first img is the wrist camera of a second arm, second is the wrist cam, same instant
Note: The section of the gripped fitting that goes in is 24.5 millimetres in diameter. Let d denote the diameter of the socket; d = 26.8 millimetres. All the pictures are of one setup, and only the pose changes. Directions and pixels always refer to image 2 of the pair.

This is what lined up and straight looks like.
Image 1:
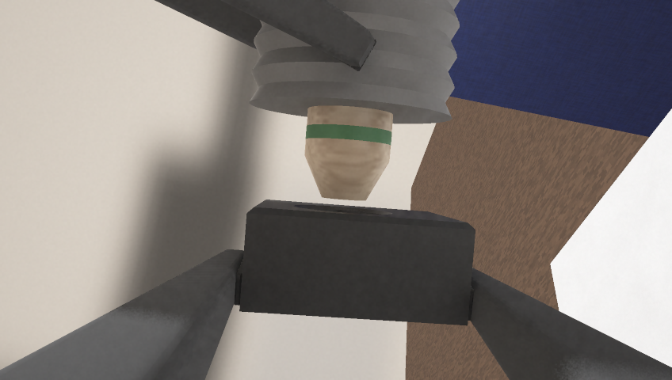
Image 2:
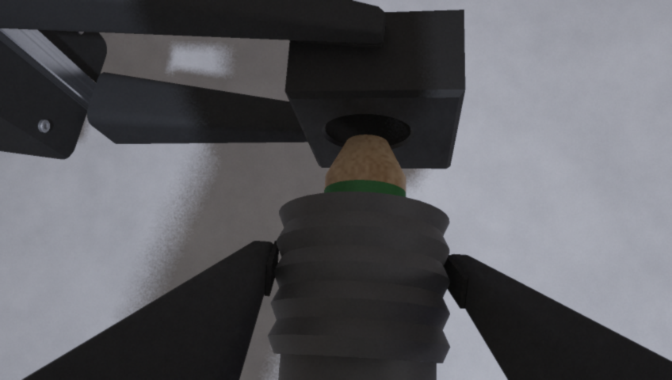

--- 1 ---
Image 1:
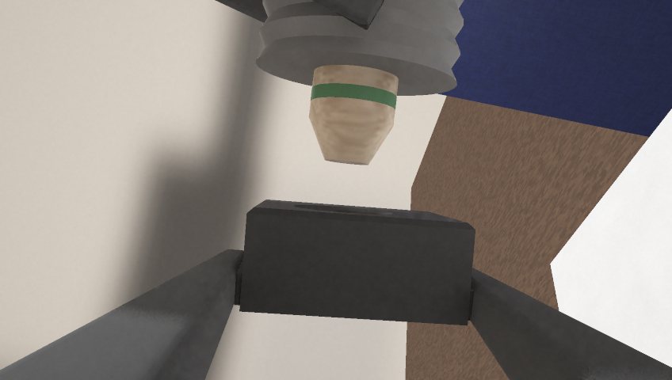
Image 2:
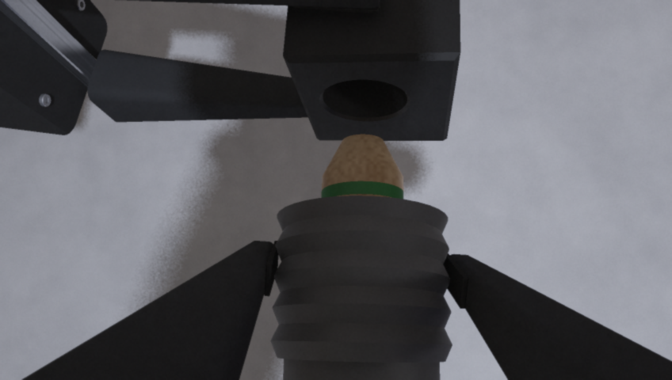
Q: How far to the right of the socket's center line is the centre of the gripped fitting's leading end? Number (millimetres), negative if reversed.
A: 0
